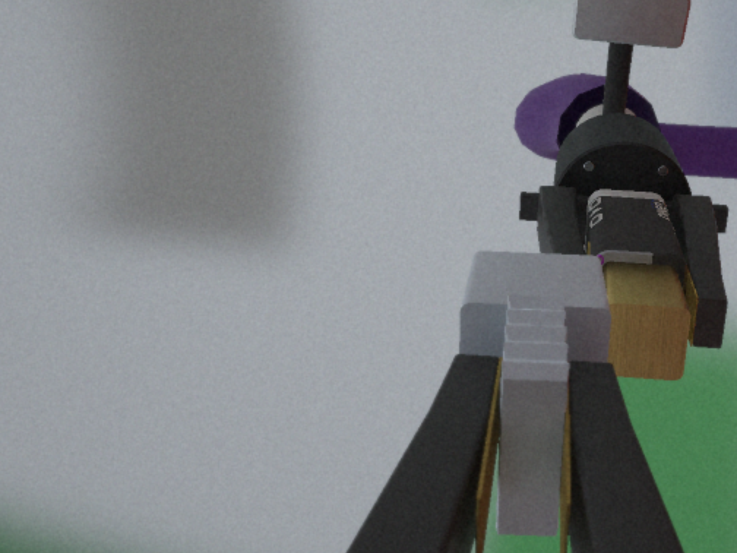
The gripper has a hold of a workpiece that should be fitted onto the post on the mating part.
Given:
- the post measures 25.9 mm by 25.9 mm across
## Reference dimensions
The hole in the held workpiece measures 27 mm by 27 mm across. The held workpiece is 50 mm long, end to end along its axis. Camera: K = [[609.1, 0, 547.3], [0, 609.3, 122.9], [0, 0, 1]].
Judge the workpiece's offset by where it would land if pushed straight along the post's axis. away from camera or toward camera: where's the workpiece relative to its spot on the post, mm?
toward camera, 26.7 mm

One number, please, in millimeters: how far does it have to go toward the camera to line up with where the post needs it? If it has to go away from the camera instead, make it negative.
-26.7 mm

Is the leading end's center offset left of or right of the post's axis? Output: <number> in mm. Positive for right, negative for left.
-31.1

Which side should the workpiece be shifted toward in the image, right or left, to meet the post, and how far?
Right, 31.1 mm

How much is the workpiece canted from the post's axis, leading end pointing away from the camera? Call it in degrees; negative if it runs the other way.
0

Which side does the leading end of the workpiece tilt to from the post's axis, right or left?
left

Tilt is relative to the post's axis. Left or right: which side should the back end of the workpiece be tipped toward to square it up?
Left

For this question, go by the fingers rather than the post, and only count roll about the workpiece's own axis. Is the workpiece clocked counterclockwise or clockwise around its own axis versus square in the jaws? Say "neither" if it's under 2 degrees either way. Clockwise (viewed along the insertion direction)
neither

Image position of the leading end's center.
(534, 309)

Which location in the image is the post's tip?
(645, 342)

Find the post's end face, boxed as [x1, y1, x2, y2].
[600, 302, 691, 381]

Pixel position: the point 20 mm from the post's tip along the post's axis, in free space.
(652, 386)

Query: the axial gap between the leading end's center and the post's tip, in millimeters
22.9 mm

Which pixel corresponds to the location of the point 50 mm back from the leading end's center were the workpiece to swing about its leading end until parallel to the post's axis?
(516, 458)

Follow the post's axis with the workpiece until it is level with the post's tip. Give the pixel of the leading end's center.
(539, 267)

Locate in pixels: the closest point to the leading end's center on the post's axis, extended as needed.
(654, 393)
